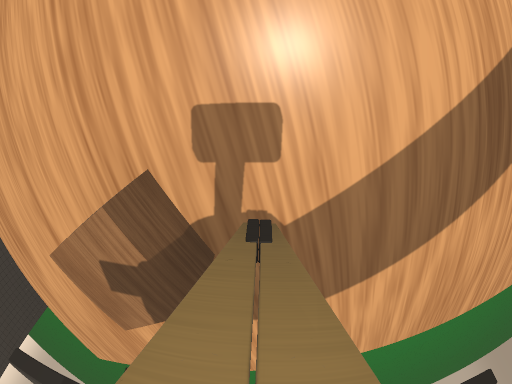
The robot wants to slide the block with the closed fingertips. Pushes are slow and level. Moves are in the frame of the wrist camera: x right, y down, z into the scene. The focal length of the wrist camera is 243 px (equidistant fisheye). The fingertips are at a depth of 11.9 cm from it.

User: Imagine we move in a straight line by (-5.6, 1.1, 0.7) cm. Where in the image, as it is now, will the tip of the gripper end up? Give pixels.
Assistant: (159, 244)

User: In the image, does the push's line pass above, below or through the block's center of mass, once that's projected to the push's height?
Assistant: Through it

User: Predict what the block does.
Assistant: It slides along with almost no turn.

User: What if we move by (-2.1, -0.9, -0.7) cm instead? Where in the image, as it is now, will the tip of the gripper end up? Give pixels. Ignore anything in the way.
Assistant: (213, 211)

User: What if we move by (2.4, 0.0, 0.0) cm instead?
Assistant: (308, 228)
